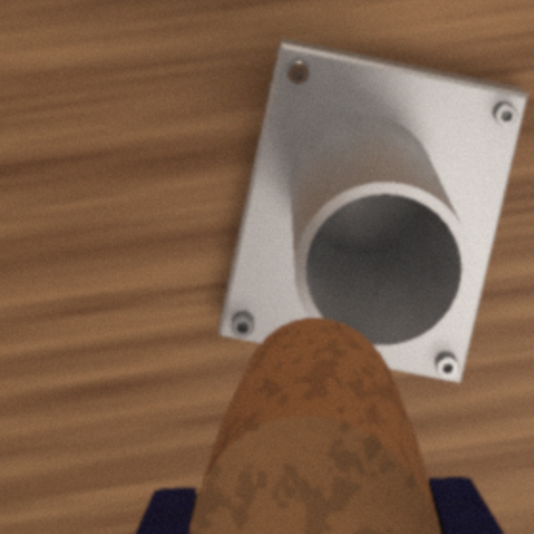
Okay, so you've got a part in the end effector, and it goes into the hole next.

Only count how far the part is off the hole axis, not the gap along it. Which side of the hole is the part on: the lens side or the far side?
the far side

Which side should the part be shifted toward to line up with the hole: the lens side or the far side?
the lens side

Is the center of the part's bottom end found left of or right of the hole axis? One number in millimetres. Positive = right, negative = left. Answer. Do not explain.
-16.0

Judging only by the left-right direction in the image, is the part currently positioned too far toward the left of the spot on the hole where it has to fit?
Yes

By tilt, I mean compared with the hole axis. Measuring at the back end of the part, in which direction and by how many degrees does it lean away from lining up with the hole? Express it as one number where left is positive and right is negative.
+5°

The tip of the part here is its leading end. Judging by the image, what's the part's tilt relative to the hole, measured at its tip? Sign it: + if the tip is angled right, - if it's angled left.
5°

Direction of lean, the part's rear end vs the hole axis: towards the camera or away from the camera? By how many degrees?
towards, 11 degrees

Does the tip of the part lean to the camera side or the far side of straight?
It leans to the far side, by 11°.
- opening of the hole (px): (383, 269)
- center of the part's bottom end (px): (320, 405)
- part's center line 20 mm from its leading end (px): (316, 527)
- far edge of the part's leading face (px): (332, 495)
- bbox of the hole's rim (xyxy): [306, 193, 461, 345]
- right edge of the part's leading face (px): (398, 397)
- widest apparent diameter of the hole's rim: 156 px
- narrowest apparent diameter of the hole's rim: 151 px
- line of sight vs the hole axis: 40 degrees
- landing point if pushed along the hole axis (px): (312, 314)
